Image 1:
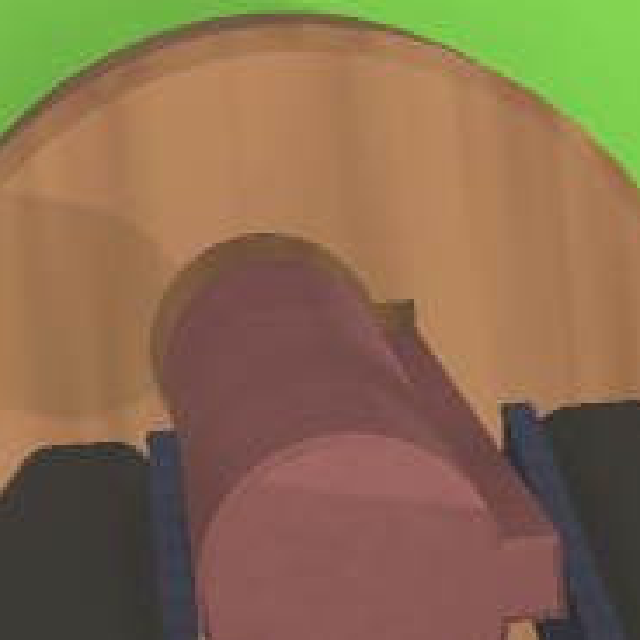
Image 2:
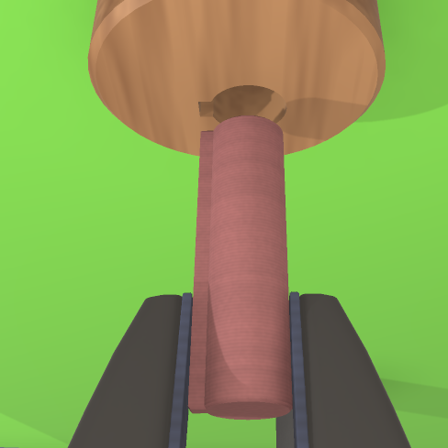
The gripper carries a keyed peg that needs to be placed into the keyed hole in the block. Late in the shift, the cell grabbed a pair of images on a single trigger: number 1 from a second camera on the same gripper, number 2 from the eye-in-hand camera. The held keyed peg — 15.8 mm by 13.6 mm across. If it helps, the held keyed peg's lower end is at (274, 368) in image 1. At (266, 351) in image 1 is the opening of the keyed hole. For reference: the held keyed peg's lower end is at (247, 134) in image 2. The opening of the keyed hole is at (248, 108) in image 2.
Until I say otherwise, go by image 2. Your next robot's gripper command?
It's lined up and straight, so slide it straight in.
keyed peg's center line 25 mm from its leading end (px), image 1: (306, 459)
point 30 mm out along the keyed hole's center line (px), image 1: (303, 457)
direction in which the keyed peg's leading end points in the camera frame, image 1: [0.02, 0.03, 1.00]
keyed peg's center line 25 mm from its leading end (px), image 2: (247, 254)
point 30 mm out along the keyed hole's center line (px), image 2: (248, 248)
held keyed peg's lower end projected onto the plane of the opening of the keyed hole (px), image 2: (247, 108)
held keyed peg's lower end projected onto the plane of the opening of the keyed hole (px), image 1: (268, 350)
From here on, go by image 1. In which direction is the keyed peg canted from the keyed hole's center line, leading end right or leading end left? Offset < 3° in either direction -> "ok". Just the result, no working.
ok
